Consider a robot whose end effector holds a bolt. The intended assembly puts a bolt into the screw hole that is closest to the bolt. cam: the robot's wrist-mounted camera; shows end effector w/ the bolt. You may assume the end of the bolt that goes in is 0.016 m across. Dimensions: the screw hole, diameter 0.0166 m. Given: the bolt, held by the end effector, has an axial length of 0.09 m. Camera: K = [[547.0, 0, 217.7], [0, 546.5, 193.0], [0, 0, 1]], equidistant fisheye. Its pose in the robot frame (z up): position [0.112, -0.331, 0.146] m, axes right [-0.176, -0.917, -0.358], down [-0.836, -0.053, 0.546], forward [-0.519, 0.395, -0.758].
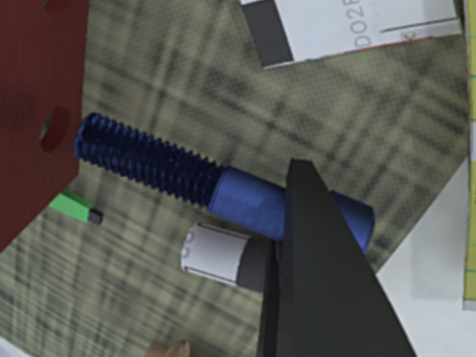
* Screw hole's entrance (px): (55, 129)
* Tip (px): (84, 134)
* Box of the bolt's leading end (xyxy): [73, 112, 95, 156]
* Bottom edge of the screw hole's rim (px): (45, 153)
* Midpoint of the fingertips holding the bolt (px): (288, 199)
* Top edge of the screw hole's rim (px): (64, 105)
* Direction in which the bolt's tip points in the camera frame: [-0.92, -0.38, 0.08]
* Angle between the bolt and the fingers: 73°
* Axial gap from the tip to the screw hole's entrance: 12 mm
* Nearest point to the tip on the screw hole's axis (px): (86, 141)
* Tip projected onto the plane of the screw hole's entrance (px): (53, 122)
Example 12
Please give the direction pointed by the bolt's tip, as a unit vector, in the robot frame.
[0.44, 0.90, 0.07]
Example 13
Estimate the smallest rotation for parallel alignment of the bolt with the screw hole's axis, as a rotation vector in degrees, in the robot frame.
[-4, 1, 4]
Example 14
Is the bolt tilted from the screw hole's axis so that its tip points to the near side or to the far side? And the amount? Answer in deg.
Near side, 5°
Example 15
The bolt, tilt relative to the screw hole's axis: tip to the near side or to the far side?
Near side
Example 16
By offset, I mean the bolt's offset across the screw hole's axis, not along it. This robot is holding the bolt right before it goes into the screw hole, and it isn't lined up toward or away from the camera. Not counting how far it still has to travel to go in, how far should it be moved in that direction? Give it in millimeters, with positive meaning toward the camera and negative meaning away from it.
-3 mm
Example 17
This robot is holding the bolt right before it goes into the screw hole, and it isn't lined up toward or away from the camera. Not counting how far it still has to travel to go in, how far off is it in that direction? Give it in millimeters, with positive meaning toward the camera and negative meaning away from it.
+3 mm
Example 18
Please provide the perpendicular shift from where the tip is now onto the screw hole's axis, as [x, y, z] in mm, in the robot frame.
[-3.1, 1.3, -1.1]
